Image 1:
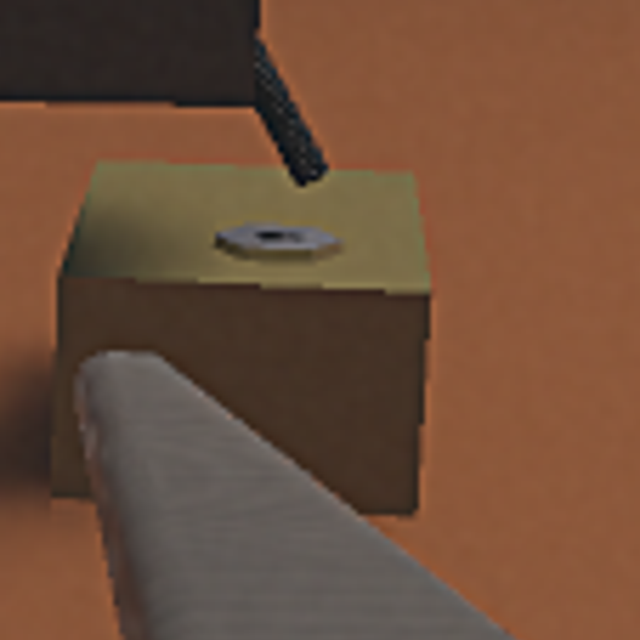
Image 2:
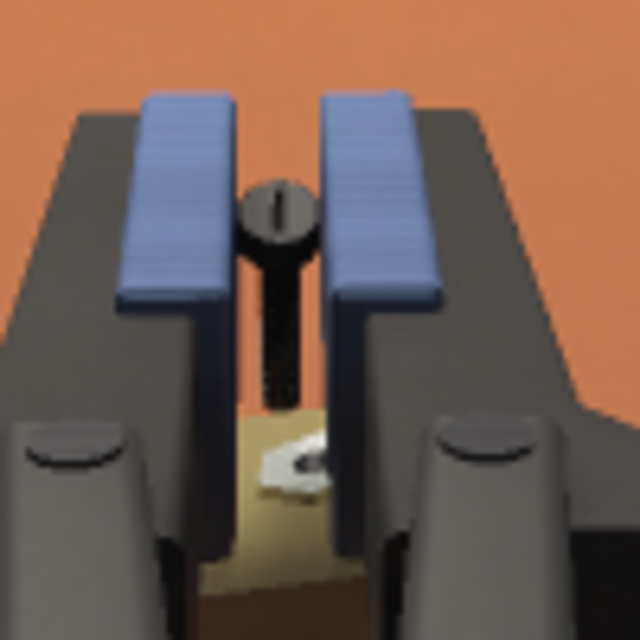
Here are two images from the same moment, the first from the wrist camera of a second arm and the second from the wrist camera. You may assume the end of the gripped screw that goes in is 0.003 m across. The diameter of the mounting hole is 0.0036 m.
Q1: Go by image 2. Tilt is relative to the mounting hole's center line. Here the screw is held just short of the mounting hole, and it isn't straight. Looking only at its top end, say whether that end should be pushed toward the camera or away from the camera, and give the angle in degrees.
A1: Away from the camera, 31°

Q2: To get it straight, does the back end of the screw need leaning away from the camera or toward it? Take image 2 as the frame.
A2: Away from the camera

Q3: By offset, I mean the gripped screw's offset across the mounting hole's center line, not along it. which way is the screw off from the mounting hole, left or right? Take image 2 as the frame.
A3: left

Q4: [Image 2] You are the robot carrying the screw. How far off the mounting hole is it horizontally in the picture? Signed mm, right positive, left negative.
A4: -2 mm

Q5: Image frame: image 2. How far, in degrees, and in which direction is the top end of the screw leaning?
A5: 6° to the right

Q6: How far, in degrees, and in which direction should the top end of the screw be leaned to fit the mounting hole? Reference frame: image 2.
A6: 6° to the left

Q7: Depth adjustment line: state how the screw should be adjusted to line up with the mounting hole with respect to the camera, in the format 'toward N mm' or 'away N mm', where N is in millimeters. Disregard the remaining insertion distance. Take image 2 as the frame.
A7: toward 3 mm

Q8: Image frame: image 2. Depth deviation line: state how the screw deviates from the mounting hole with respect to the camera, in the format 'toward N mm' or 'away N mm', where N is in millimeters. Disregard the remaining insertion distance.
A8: away 3 mm
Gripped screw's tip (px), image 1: [312, 176]
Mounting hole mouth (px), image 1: [278, 236]
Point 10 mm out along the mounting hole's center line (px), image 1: [285, 102]
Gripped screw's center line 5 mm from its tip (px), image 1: [282, 120]
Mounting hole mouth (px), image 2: [316, 461]
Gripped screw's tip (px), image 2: [281, 398]
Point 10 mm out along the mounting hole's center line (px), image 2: [291, 336]
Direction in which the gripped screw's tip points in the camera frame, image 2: [-0.04, 0.59, 0.81]
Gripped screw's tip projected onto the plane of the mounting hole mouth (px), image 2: [292, 450]
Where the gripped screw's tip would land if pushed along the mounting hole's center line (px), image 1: [309, 232]

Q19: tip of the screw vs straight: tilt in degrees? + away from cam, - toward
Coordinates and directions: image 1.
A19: +13°
